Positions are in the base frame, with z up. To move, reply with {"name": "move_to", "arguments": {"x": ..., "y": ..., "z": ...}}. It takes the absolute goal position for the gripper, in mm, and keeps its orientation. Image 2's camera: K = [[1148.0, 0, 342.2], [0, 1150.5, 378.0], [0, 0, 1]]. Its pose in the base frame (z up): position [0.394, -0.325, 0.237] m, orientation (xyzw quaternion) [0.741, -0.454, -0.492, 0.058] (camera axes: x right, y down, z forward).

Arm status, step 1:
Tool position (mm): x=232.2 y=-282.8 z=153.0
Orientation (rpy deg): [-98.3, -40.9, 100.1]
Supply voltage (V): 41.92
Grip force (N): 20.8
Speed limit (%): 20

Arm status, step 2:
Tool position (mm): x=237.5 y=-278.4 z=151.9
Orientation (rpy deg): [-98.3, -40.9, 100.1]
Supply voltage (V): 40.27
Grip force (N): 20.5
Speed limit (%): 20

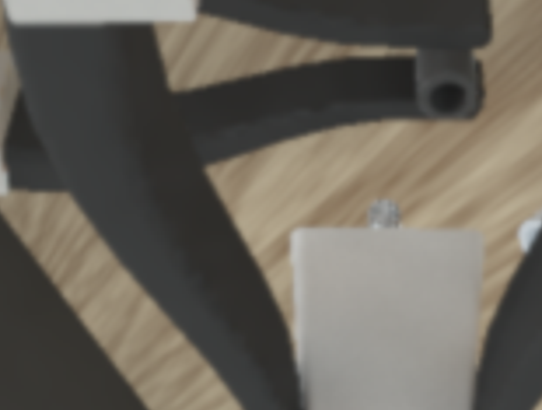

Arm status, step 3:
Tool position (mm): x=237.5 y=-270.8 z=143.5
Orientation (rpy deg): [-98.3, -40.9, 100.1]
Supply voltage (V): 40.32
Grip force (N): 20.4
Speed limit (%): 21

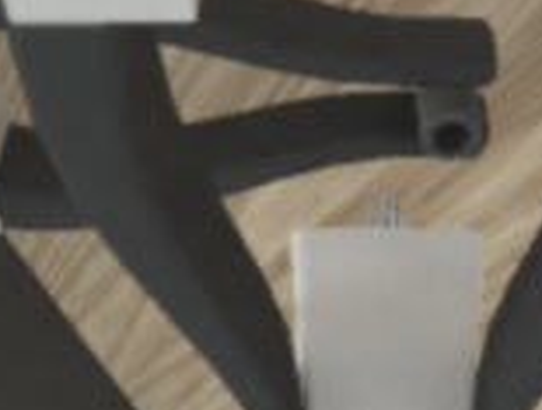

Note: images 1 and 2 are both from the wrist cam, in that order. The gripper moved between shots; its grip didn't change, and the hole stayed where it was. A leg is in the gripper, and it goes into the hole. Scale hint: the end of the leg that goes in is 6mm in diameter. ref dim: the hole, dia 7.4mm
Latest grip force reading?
20.4 N

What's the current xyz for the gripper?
x=237.5 y=-270.8 z=143.5
